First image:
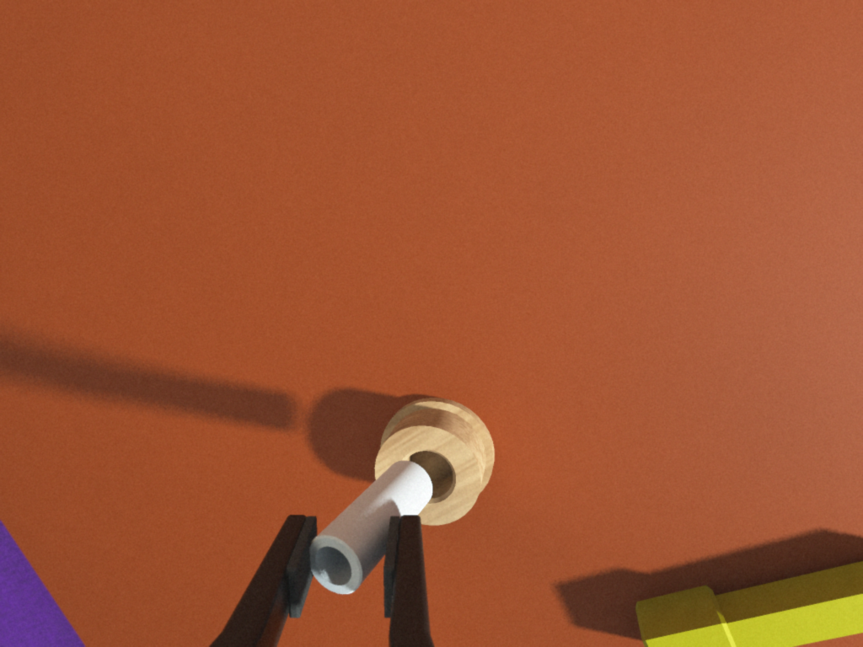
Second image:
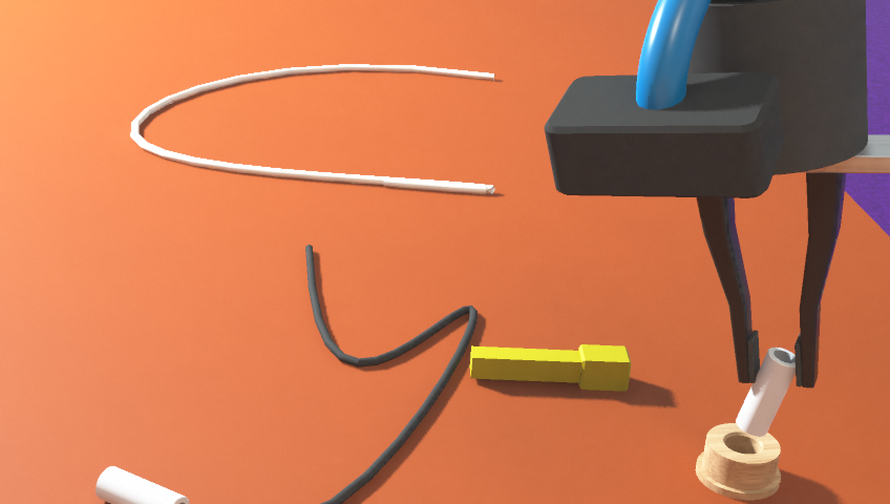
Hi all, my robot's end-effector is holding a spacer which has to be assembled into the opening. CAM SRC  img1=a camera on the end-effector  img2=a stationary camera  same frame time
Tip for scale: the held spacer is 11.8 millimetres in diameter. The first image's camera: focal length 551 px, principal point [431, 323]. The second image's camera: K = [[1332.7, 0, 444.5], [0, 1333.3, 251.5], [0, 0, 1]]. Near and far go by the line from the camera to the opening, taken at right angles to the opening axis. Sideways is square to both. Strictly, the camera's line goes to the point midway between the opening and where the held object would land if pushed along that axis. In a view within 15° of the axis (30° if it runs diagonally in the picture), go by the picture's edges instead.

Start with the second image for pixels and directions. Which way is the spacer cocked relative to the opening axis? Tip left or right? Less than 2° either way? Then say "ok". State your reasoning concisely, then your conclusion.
Tip at [751, 426]
30 mm back along its center line: [782, 359]
If it were straight, that would be at [765, 354]
The difference has a component of 18.5 px right
At about 2.92 px/mm, that's 18.5 / 2.92 = 6.3 mm
Its tail end leans asin(6.3 / 30) = 12° that way, so its tip points left
Answer: Left
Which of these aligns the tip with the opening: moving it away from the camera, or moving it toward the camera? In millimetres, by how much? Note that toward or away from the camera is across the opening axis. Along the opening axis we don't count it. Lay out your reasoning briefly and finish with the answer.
The second image: tip at [751, 426], opening at [743, 443]
The first image: tip at [409, 484], opening at [426, 476]
Let g be the gap along the axis, d the offset away from the second image's camera, and s the offset to the right in the second image
s ≈ 1.8 mm
In the second image it looks 6.6 mm out along the axis: 0.86 g + 0.52 d = 6.6
In the first image it looks -3.0 mm across the axis (right is positive): 0.47 d - 0.88 s = -3.0
Solving: g = 9.5 mm, d = -3.0 mm
Answer: 3.0 mm away
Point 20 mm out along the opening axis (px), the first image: [407, 521]
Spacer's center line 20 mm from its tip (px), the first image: [365, 531]
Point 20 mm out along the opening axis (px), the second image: [752, 396]
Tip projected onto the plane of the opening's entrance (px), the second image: [747, 448]
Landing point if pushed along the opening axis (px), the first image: [418, 464]
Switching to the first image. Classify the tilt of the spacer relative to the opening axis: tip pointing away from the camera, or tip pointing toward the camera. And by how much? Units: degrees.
5° toward
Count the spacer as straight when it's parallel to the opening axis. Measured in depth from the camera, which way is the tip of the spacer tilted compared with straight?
Toward the camera
